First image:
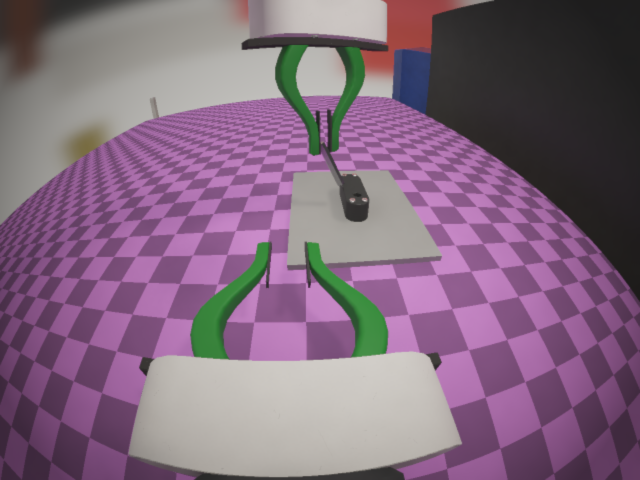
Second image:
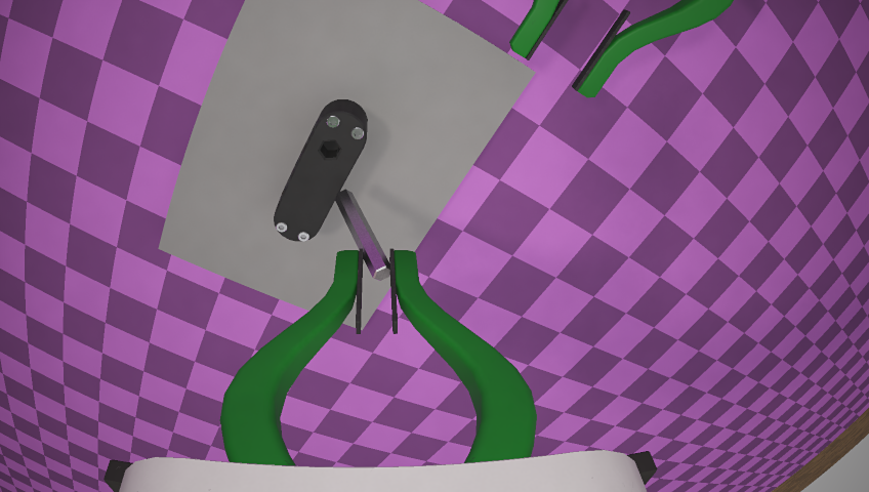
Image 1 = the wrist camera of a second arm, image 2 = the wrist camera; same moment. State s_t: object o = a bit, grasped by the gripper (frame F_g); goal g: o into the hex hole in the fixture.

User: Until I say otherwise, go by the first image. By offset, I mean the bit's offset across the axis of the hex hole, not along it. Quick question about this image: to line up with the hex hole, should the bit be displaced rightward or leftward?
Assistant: It should be displaced rightward.
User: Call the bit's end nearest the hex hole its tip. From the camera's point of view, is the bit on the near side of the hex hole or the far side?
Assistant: The far side.
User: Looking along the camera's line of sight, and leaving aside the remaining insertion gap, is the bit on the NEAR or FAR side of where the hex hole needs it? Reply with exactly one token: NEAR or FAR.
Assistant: FAR
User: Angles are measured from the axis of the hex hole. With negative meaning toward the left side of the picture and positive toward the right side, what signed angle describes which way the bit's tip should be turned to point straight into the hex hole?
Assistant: -25°
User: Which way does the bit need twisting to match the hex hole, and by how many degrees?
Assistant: Clockwise, 14°
